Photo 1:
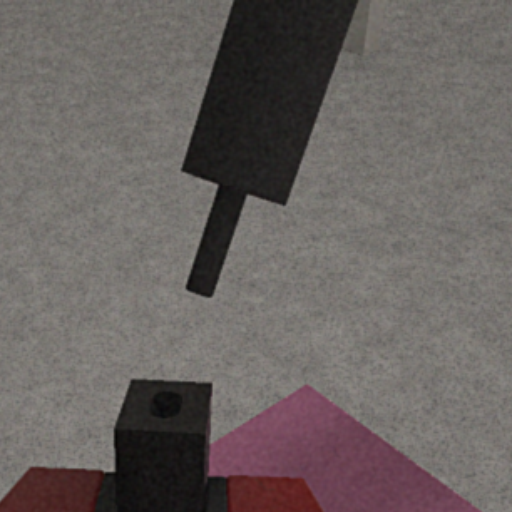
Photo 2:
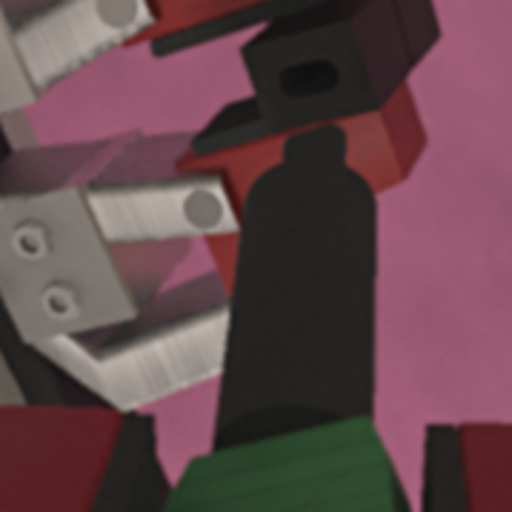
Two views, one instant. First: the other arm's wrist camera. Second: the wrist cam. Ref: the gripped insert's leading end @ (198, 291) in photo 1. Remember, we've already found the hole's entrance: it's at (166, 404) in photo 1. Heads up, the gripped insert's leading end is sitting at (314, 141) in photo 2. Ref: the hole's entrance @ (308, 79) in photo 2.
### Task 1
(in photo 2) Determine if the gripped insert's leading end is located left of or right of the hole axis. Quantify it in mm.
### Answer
right, 5 mm

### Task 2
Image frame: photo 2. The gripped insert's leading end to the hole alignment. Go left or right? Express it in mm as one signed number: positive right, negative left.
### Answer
-5

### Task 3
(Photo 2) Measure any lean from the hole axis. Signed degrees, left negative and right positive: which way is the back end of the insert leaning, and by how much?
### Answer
+17°

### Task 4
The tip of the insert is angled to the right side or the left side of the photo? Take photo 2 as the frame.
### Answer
It is angled to the left side.

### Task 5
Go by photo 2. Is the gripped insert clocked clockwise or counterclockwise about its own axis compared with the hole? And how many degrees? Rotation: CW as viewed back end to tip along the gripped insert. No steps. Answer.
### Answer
0°

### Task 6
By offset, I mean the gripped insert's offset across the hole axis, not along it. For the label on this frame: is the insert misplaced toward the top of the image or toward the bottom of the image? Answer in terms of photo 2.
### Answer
Bottom

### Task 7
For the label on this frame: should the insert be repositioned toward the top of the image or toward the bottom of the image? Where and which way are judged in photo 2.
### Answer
Top

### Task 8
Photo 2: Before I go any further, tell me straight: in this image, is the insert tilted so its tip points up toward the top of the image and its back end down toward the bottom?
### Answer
Yes

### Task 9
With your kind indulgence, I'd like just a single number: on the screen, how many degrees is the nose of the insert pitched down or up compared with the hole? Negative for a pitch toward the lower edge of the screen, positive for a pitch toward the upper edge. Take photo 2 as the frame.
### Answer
+11°

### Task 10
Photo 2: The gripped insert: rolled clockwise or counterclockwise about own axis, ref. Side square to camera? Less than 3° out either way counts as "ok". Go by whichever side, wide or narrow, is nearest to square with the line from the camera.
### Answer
counterclockwise
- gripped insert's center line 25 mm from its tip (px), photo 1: (285, 31)
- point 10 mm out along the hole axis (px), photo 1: (167, 313)
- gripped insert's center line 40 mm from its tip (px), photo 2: (291, 467)
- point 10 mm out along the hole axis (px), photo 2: (271, 115)
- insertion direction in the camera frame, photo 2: [0.37, -0.50, 0.78]
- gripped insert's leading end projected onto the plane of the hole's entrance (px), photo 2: (353, 98)
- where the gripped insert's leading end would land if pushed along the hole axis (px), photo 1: (195, 390)
